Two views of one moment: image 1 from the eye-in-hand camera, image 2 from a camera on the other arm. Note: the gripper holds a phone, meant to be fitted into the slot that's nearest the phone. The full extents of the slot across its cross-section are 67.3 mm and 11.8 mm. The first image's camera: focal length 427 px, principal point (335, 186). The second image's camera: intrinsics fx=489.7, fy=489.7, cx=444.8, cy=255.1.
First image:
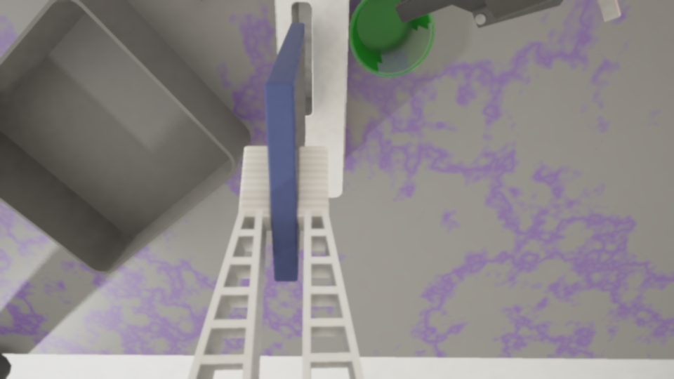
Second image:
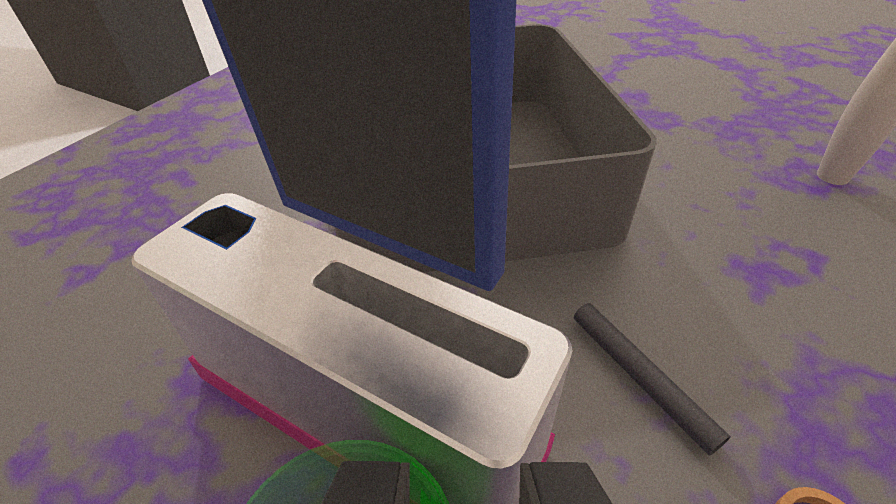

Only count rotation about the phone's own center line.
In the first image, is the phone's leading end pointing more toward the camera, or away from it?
away
